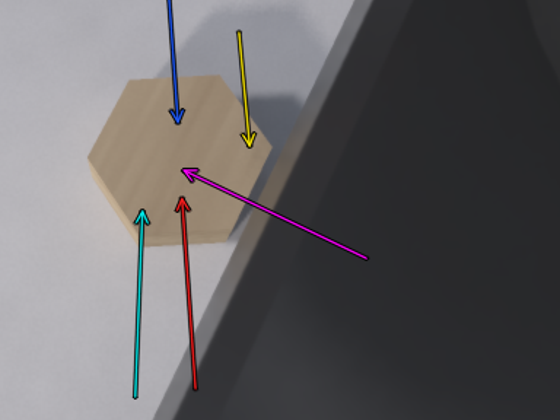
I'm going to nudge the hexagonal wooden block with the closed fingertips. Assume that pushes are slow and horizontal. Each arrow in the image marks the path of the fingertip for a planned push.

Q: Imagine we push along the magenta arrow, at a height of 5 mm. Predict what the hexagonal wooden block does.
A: It slides along with almost no turn.
